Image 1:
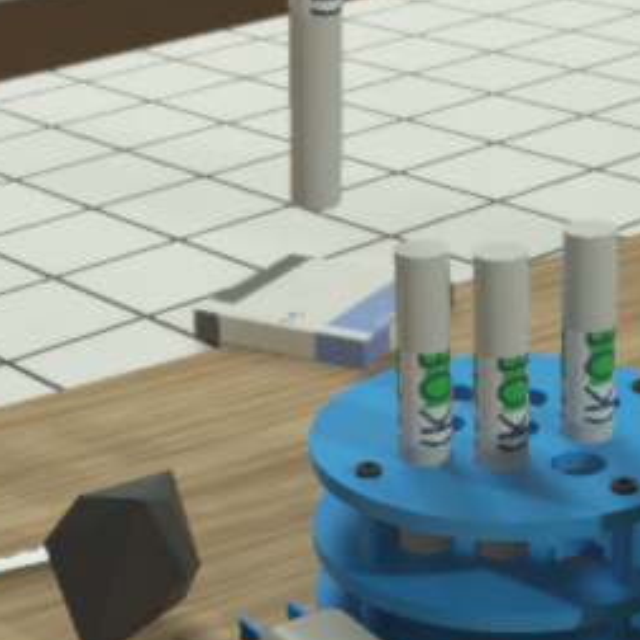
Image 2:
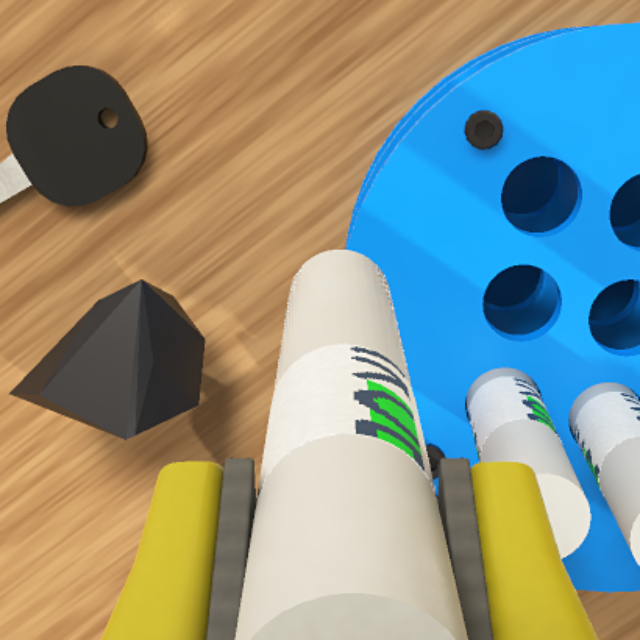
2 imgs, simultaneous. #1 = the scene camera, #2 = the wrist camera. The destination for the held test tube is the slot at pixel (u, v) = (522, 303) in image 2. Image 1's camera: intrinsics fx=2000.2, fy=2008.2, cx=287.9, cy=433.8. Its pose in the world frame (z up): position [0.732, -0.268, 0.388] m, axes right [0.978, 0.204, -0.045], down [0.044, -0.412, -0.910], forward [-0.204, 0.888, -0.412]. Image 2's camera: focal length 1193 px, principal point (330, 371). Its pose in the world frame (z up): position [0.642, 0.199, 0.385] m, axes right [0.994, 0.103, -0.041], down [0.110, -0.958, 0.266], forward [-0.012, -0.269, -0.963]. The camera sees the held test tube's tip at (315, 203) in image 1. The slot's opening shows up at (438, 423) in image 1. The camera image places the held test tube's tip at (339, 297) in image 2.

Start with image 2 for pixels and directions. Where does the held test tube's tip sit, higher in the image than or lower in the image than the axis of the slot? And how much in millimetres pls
11 mm higher
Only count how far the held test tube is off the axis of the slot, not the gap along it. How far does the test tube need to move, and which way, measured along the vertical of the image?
11 mm toward the bottom
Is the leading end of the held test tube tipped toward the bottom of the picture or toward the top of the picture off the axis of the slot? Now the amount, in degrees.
1° up
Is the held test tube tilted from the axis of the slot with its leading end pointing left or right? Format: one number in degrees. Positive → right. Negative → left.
-2
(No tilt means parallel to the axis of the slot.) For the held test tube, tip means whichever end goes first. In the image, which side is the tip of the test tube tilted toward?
Left
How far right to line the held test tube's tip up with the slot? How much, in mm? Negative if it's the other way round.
28
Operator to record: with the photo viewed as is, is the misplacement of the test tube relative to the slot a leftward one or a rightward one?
Leftward
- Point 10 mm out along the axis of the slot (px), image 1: (437, 384)
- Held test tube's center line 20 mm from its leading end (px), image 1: (315, 119)
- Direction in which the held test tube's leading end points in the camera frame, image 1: [0.01, 0.90, 0.43]
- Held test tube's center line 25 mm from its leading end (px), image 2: (341, 352)
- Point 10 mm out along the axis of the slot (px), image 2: (529, 316)
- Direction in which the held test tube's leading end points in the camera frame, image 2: [0.00, -0.28, 0.96]
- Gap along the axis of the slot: 51 mm
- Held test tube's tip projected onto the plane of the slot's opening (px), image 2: (350, 232)
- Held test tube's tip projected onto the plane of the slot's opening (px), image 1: (324, 404)
